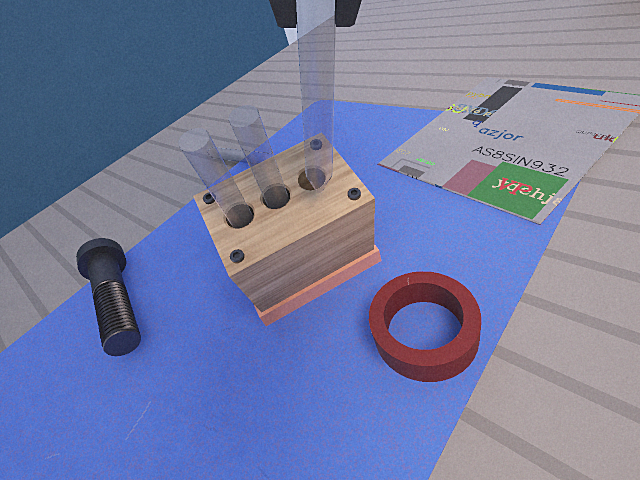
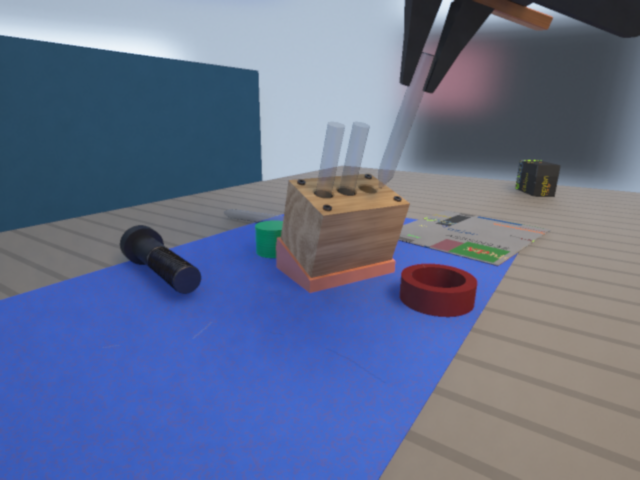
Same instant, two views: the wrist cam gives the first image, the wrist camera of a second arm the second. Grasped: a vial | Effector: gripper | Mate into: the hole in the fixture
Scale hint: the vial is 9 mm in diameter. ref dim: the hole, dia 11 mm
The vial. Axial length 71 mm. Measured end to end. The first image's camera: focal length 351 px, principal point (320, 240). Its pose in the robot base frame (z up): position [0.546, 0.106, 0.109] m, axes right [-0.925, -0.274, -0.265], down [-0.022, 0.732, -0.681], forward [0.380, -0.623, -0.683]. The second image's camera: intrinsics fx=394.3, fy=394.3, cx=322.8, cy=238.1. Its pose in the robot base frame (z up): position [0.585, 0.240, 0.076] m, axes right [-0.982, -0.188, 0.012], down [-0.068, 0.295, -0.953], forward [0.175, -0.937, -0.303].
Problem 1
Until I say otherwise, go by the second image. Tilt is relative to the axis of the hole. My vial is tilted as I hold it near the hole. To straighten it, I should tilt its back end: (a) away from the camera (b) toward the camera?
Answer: b
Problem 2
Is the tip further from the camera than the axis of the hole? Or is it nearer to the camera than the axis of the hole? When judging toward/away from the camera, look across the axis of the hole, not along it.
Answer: nearer
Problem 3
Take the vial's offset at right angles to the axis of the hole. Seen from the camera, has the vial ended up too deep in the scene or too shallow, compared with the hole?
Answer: Too shallow
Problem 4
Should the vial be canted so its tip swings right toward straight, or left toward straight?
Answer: Right
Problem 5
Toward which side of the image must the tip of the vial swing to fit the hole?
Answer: Right
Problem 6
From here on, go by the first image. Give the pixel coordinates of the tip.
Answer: (319, 190)
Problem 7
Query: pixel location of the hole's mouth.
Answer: (311, 177)
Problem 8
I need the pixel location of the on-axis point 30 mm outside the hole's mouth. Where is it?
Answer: (297, 117)
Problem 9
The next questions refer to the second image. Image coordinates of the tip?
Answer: (380, 187)
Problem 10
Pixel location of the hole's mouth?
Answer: (368, 188)
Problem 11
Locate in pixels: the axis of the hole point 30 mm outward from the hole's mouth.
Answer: (380, 140)
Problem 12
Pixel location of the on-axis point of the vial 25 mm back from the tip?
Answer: (395, 145)
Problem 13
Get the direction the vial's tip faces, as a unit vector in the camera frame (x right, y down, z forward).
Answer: [-0.27, 0.88, 0.40]
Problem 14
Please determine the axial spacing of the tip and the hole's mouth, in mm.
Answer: 7
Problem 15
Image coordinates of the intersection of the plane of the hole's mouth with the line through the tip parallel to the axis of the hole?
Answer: (377, 198)
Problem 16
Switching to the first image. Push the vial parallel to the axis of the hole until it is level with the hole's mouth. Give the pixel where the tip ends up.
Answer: (321, 202)
